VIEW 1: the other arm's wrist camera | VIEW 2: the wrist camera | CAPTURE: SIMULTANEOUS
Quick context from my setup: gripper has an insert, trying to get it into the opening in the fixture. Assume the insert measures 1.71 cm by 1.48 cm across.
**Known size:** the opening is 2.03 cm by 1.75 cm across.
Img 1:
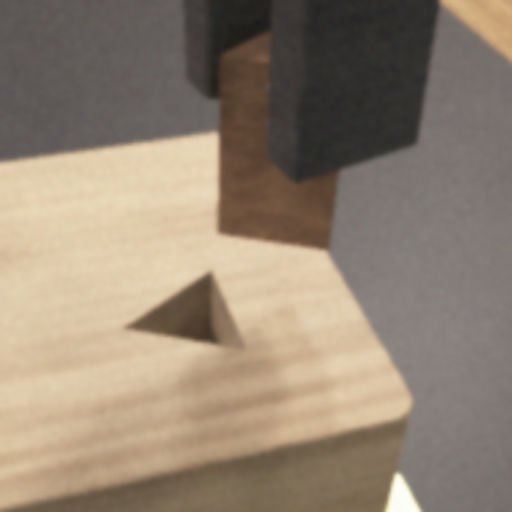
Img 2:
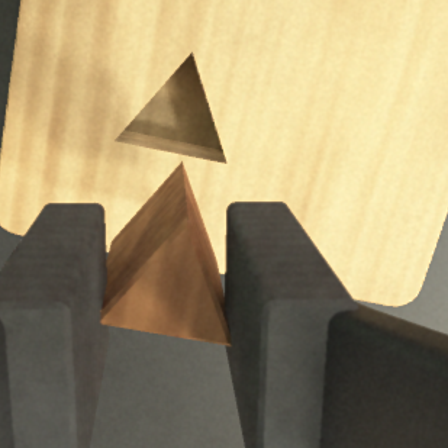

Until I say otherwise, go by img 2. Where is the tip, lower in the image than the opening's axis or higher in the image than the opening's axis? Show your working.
Tip at (170, 220), opening at (178, 119)
Gap along the axis ≈ 13.9 mm
Pushed straight in, it lands at (169, 197)
Its miss has a component of 77.5 px toward the bottom of the picture
Scale that way ≈ 5.6 px/mm
Offset = 77.5 / 5.6 = 13.8 mm
=> Lower
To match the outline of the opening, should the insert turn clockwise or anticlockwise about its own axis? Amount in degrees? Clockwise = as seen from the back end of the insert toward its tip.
Clockwise, 1°
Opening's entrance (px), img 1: (194, 315)
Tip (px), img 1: (278, 226)
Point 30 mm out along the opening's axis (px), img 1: (193, 154)
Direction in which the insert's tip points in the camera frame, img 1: [-0.03, 0.73, 0.68]
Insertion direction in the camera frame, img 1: [-0.03, 0.73, 0.68]
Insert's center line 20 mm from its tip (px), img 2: (170, 266)
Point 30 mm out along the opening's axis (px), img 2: (181, 154)
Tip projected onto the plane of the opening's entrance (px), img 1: (273, 294)
